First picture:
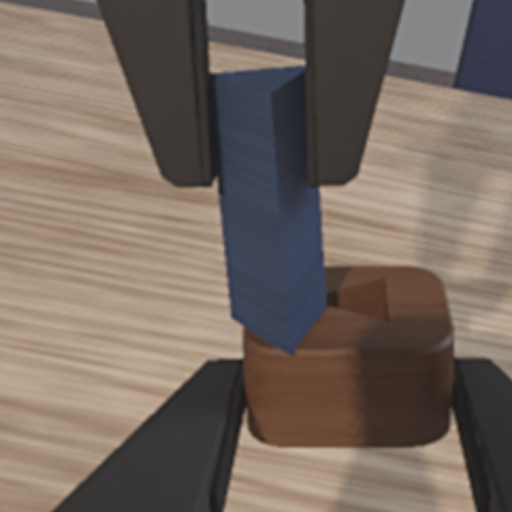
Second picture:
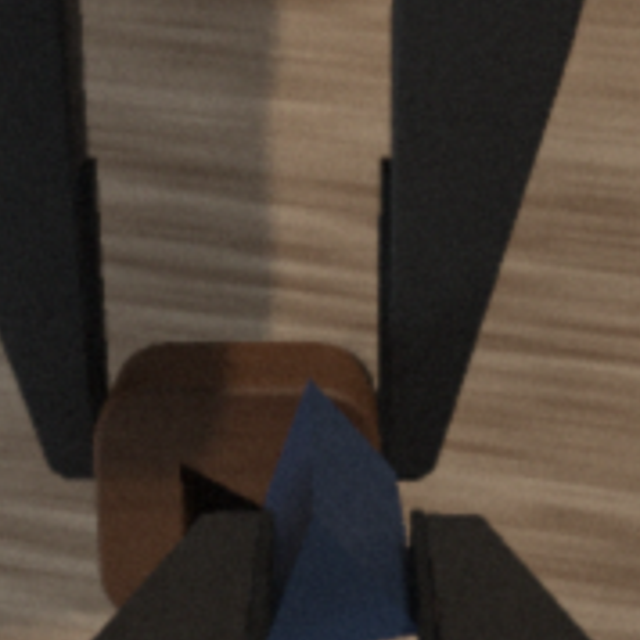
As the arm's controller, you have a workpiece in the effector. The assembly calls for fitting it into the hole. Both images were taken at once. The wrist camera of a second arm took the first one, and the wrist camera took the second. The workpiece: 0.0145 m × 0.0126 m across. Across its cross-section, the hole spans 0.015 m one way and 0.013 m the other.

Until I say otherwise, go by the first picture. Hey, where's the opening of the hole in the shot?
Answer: (359, 298)

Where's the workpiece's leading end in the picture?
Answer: (282, 326)

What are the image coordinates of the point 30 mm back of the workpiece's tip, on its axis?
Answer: (267, 130)

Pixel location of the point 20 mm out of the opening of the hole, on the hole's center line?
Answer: (359, 177)

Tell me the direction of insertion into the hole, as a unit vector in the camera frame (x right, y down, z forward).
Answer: [0.01, 0.93, 0.38]

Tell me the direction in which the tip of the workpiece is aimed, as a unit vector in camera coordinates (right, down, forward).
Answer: [0.04, 0.92, 0.40]

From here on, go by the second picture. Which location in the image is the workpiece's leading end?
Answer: (323, 449)

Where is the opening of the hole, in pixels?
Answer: (220, 525)

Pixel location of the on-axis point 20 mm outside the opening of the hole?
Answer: (205, 611)

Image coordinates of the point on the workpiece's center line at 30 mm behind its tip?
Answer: (330, 568)

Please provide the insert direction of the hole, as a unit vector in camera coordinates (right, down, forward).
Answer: [0.01, -0.26, 0.96]

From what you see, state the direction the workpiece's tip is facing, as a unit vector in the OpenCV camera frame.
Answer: [-0.02, -0.24, 0.97]

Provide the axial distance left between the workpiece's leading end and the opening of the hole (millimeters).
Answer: 0 mm

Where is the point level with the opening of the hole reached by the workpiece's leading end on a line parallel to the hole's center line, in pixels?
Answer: (323, 447)

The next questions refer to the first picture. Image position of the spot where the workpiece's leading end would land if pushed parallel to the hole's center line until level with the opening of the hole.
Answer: (282, 328)

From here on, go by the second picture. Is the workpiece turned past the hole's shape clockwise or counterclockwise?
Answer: clockwise

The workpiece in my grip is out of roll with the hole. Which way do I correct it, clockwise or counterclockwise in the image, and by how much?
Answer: Counterclockwise, by 19.4°.

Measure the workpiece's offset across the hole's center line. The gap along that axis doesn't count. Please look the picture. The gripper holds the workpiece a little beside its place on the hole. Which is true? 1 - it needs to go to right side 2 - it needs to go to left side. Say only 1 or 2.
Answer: 2

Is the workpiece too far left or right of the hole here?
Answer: right

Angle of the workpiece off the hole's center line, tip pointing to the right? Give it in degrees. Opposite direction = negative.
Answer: -1.7

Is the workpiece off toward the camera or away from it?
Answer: toward

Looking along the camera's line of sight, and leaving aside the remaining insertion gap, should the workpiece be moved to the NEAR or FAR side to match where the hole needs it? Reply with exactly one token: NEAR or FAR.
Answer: FAR
